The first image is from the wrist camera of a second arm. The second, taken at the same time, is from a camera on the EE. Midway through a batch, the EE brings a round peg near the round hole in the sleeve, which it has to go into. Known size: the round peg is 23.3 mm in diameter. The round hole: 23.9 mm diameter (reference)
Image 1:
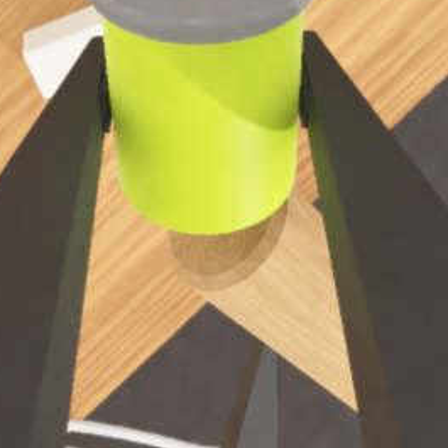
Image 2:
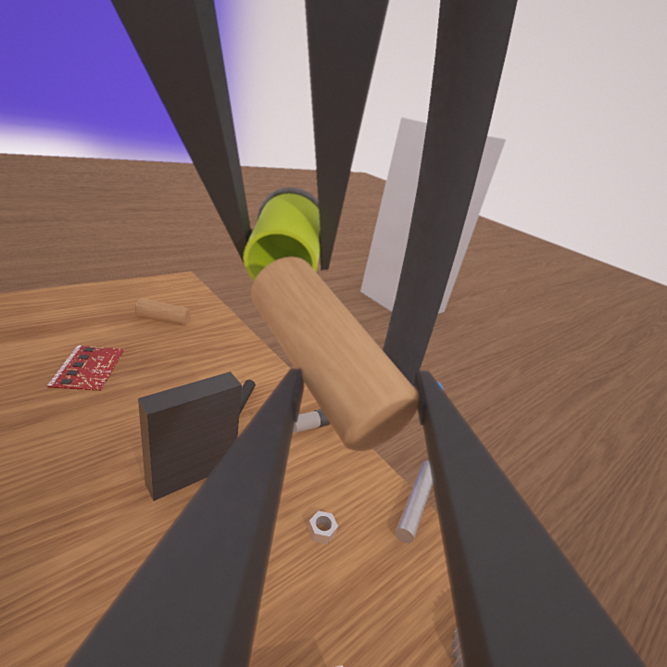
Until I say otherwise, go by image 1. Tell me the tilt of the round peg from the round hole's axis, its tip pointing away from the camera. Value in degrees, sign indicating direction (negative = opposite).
-10
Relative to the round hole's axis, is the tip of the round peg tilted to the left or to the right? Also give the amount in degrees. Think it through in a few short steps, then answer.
Tip at (219, 215)
30 mm back along its center line: (309, 292)
If it were straight, that would be at (221, 332)
The difference has a component of 89.2 px to the right
At about 5.49 px/mm, that's 89.2 / 5.49 = 16.2 mm
Its tail end leans asin(16.2 / 30) = 33° that way, so its tip points to the left
Answer: Left, 33°
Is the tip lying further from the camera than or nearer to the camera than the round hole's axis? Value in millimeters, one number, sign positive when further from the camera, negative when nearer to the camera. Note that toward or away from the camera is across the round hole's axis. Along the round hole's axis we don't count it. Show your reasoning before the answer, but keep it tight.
Image 1: tip at (219, 215), round hole at (206, 164)
Image 2: tip at (280, 283), round hole at (280, 263)
Let g be the gap along the axis, d the offset away from image 1's camera, and s the offset to the right in image 1
s ≈ 1.9 mm
In image 1 it looks 8.0 mm out along the axis: 0.72 g - 0.69 d + 0.01 s = 8.0
In image 2 it looks 6.4 mm out along the axis: 0.53 g + 0.79 d - 0.31 s = 6.4
Solving: g = 11.9 mm, d = 0.9 mm
Answer: 0.9
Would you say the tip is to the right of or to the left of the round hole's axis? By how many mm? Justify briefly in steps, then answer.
Tip at (219, 215), round hole at (206, 164)
Gap along the axis ≈ 11.8 mm
Pushed straight in, it lands at (219, 160)
Its miss has a component of 12.6 px to the right
Scale that way ≈ 6.5 px/mm
Offset = 12.6 / 6.5 = 1.9 mm
Answer: Right, 1.9 mm
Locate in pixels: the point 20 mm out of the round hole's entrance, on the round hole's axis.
(208, 254)
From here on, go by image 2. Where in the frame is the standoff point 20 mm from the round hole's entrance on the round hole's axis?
(271, 294)
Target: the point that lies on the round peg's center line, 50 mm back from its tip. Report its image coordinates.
(358, 388)
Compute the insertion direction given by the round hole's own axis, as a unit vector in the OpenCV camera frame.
[0.05, -0.65, 0.76]
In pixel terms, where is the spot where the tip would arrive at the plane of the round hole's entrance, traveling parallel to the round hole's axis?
(285, 265)
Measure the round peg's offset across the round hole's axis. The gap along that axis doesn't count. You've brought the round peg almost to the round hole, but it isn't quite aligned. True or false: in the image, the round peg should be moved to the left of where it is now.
True
